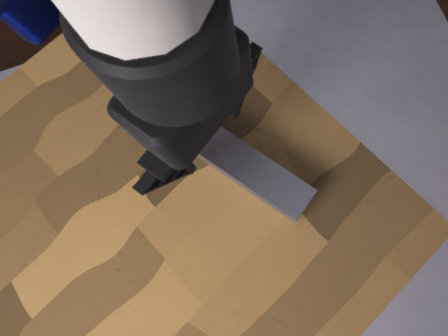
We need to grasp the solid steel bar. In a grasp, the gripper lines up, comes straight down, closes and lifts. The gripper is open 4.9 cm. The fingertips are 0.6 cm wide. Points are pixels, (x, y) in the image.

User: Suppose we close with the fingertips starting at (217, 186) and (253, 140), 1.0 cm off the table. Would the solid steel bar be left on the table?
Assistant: No
